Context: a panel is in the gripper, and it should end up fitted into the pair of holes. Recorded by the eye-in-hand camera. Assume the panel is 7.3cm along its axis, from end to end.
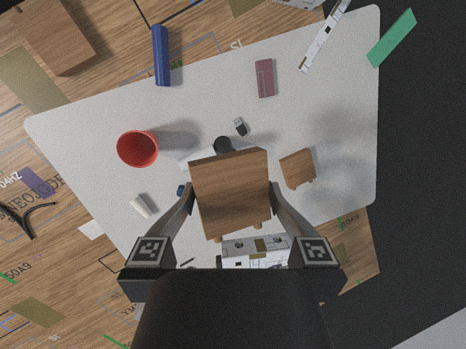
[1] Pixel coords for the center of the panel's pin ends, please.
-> (238, 233)
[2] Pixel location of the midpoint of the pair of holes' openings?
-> (258, 242)
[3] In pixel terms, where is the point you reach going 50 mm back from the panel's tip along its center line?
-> (231, 183)
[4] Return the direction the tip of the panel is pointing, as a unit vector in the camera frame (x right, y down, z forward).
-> [0.13, 0.92, 0.37]
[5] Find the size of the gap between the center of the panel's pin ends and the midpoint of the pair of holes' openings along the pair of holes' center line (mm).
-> 20 mm
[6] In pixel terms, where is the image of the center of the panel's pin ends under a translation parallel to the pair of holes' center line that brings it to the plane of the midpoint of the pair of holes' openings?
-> (239, 249)
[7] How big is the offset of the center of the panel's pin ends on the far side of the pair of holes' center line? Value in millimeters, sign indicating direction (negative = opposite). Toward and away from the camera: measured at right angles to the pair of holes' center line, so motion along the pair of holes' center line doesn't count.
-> -8
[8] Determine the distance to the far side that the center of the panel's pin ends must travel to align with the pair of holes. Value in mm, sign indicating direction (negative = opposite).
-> +8
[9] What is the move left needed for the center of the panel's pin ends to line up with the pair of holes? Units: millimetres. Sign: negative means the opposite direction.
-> -18
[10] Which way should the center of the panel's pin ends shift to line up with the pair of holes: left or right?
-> Right
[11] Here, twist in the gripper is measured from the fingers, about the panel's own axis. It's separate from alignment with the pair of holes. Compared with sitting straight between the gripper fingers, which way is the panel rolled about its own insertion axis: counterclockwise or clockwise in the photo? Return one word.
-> counterclockwise
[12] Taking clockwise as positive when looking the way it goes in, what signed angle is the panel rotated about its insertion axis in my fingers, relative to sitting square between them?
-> -18.9°
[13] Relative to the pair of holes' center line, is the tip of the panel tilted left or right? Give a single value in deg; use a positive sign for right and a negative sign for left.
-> +4.2
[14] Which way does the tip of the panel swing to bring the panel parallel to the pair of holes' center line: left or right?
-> Left
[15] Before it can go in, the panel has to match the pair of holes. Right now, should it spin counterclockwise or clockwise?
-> clockwise
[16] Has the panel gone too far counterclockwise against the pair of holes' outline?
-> Yes
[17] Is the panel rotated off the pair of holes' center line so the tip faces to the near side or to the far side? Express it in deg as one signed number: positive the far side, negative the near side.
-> -5.6
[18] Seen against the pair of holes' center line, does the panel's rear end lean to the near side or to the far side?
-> Far side
